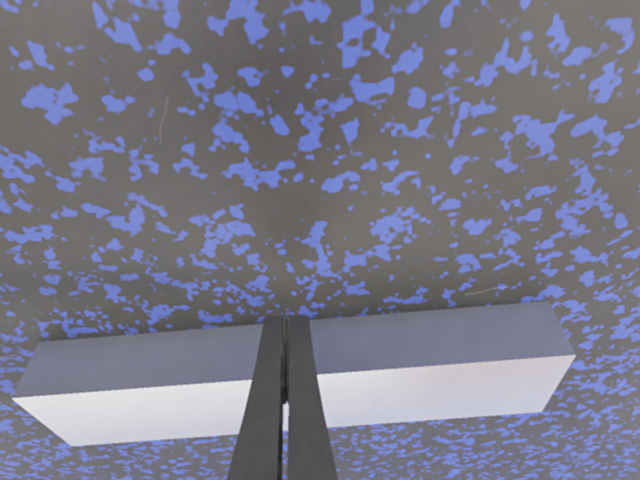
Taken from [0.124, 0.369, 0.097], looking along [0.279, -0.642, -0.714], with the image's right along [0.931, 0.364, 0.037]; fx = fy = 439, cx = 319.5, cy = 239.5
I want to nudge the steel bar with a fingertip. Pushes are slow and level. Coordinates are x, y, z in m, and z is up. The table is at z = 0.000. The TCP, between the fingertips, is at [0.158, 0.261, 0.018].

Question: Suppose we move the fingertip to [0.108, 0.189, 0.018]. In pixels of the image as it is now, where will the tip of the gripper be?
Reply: [101, 402]

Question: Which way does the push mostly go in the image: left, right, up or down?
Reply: left

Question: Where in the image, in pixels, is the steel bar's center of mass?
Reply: [295, 377]

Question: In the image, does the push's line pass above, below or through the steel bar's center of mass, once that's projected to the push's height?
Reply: Above it

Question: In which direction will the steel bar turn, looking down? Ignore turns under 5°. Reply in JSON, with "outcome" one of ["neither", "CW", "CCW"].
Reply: {"outcome": "CCW"}
